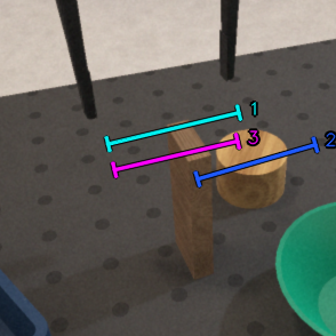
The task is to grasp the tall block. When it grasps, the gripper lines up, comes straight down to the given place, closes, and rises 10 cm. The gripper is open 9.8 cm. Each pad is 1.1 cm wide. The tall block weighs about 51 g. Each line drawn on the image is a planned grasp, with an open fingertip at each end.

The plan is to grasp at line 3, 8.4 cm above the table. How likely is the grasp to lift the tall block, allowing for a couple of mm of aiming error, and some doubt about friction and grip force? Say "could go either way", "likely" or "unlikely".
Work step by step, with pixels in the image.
Open fingertips: (114, 169) and (237, 141)
Way in: clear.
Between the pads: nothing. They close 0.4 cm to the side of it.
Answer: unlikely
